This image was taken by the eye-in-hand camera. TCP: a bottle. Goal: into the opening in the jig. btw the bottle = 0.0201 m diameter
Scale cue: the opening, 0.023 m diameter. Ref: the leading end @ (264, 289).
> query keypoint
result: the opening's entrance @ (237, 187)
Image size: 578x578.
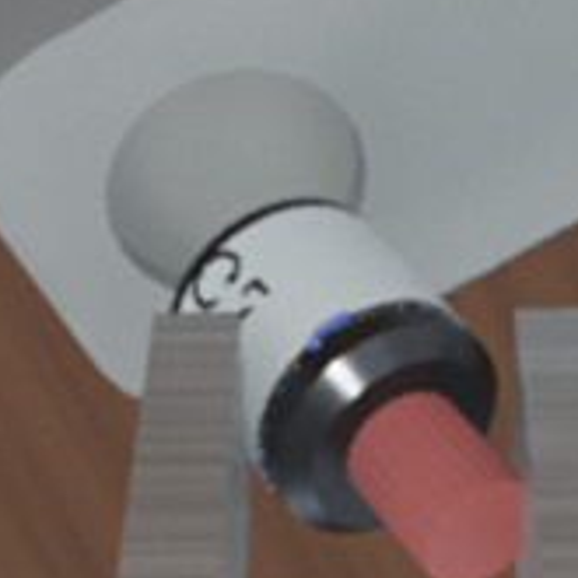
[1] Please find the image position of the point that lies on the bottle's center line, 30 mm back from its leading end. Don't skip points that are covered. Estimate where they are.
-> (445, 493)
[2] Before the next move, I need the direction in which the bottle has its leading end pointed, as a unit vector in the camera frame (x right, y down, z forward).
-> [-0.52, -0.56, 0.64]
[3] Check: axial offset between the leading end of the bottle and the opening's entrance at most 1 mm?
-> no
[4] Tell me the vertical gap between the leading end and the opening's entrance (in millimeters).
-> 10.7 mm
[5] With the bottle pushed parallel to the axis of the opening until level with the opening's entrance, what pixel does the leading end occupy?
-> (239, 225)
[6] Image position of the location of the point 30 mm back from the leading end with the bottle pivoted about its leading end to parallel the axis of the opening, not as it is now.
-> (346, 498)
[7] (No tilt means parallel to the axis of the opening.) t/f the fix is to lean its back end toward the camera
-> true
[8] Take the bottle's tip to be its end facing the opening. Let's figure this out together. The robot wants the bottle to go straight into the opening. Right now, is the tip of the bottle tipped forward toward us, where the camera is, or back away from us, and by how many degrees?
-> Forward toward us, 8 degrees.
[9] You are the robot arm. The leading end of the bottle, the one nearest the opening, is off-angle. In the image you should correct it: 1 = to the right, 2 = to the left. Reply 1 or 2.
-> 1
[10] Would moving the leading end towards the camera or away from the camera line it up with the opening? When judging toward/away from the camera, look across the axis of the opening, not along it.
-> towards
